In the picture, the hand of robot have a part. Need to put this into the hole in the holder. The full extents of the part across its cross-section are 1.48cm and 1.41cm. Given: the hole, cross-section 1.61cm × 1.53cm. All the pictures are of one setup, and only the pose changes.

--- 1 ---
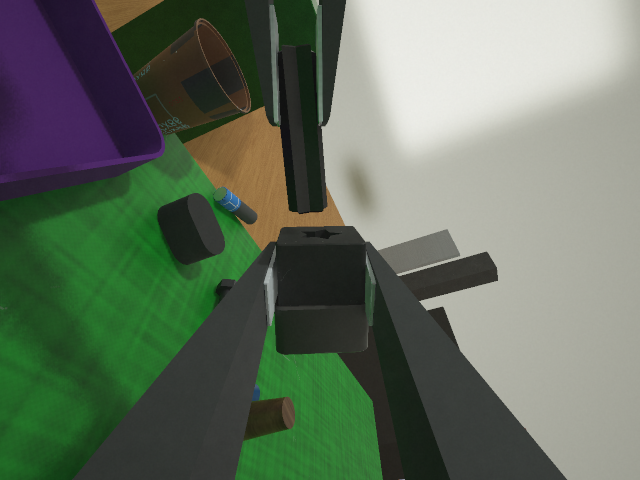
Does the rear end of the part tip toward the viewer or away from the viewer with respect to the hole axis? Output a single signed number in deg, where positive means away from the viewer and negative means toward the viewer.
0
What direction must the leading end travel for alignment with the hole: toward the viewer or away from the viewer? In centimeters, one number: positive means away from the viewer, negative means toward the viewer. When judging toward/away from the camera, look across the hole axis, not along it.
-0.56
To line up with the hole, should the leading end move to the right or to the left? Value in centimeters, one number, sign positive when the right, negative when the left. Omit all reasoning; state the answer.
+0.37
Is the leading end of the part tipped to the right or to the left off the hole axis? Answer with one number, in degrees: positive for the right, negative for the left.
+4
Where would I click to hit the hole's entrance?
(319, 234)
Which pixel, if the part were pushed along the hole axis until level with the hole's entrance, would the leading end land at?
(309, 230)
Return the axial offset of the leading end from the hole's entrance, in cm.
0.76 cm

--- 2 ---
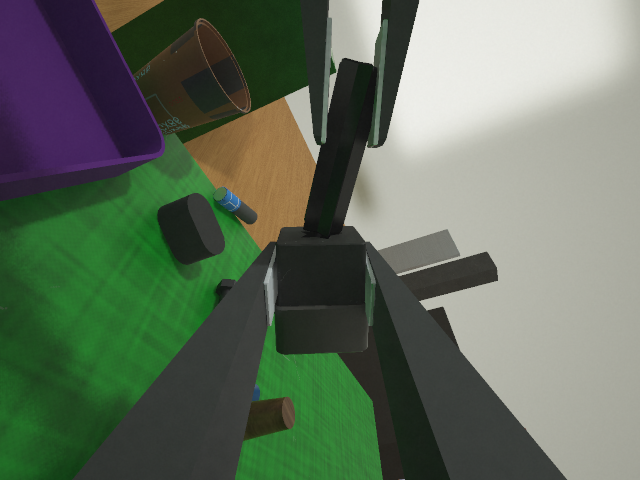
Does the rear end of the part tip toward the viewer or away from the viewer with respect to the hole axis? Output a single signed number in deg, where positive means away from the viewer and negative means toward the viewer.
-10
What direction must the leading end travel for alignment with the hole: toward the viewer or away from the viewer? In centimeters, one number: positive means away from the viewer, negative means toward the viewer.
0.00
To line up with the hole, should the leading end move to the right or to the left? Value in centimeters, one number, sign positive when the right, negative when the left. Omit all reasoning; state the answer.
-0.02
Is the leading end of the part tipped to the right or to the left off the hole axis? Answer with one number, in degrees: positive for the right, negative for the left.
-14
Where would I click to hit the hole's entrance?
(319, 234)
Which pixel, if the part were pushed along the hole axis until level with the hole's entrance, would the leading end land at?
(320, 234)
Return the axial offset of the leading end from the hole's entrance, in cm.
0.17 cm

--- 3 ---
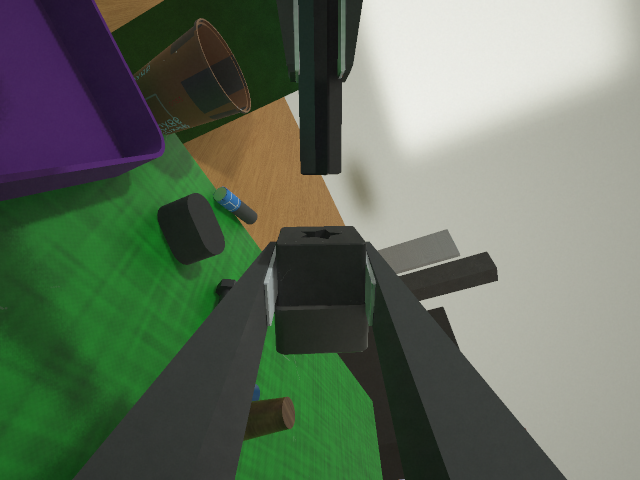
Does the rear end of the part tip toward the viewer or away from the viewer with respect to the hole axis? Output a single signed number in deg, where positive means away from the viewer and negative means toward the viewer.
0
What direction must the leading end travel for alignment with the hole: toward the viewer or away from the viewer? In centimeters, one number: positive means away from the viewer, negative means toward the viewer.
0.00
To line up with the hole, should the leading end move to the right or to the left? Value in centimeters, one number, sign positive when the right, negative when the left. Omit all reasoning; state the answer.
0.00
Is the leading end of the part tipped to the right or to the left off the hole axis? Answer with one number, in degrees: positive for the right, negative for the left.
0
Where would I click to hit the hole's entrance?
(319, 234)
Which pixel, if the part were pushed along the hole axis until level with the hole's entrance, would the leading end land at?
(319, 234)
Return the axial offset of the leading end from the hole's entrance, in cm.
2.11 cm

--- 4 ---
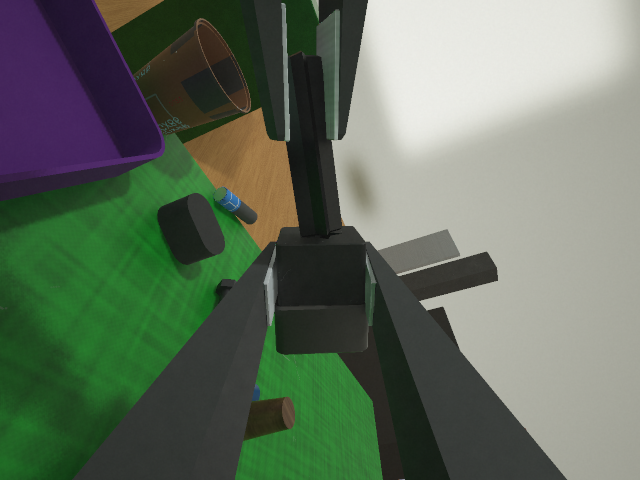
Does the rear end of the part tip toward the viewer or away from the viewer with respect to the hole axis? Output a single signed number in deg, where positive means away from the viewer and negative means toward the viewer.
0
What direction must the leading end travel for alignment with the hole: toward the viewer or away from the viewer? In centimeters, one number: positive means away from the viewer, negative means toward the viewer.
+0.66
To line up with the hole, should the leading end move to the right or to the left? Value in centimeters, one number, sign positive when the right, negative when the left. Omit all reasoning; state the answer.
-0.02
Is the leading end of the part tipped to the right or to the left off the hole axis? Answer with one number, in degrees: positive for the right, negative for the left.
+7
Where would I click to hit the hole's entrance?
(319, 234)
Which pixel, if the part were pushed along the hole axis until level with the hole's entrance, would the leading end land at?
(319, 238)
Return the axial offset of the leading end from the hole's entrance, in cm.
0.20 cm

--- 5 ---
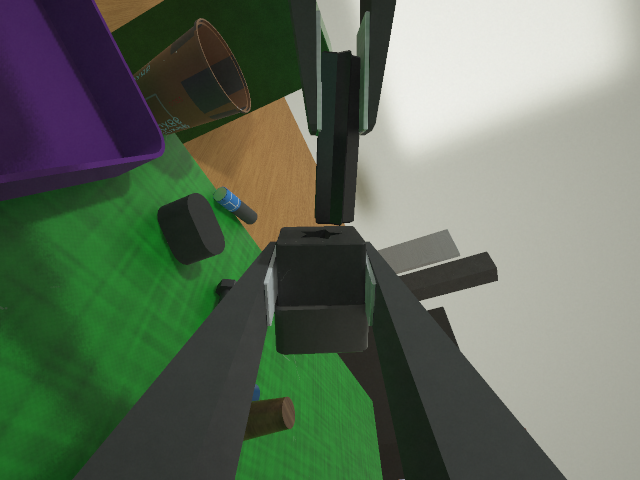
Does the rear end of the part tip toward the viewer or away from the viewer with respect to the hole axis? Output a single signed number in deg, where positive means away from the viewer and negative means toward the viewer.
0
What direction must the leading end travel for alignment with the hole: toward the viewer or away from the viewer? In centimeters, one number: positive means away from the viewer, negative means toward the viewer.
-0.05
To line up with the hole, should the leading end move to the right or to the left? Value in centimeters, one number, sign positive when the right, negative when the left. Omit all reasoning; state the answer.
-0.46
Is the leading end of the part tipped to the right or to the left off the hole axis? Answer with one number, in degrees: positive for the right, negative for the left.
-3
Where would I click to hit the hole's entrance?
(319, 234)
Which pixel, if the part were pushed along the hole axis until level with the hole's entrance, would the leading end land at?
(332, 233)
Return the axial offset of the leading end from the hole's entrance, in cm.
0.42 cm

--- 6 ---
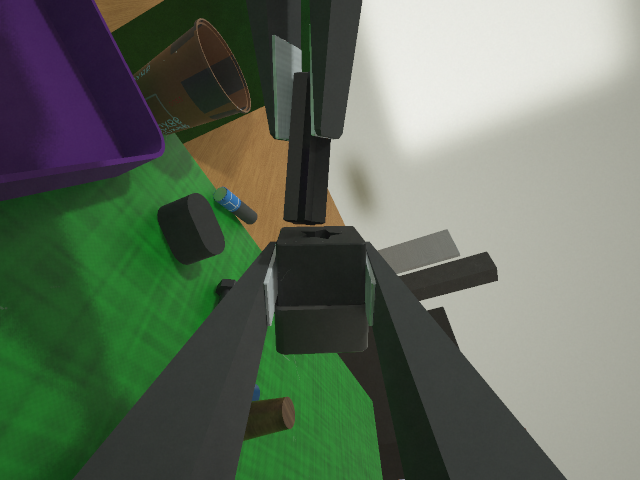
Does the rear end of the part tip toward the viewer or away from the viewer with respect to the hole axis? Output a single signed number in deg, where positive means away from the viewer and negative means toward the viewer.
+17
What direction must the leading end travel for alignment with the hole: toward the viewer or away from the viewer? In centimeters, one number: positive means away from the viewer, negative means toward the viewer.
+0.03
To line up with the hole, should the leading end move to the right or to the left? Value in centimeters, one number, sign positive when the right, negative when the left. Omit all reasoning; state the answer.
+0.55
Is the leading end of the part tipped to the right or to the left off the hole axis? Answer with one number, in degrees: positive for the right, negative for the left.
-5
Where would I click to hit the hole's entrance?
(319, 234)
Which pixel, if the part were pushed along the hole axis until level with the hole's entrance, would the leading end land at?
(304, 234)
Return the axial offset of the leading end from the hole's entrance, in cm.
0.40 cm

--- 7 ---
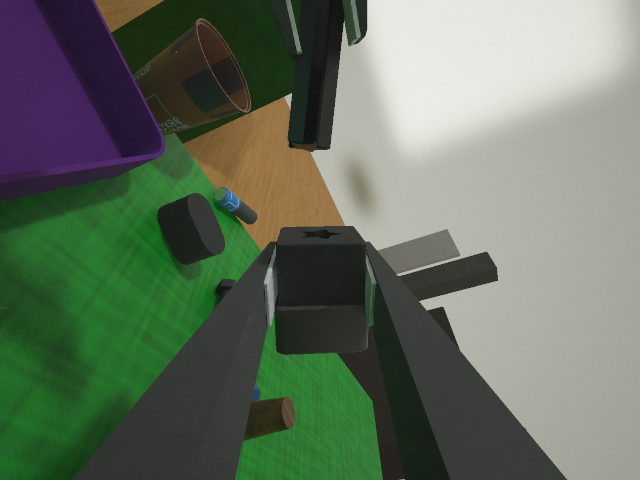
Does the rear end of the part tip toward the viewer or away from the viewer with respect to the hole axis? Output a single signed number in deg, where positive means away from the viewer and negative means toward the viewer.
+11
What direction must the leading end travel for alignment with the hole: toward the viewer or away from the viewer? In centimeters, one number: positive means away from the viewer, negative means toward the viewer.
+0.25
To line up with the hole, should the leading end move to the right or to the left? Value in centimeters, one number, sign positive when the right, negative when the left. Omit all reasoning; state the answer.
+0.40
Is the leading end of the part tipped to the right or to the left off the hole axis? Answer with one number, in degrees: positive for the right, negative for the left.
-7
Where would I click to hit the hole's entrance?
(319, 234)
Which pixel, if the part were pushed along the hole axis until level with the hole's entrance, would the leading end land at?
(308, 235)
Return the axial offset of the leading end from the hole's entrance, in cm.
3.00 cm
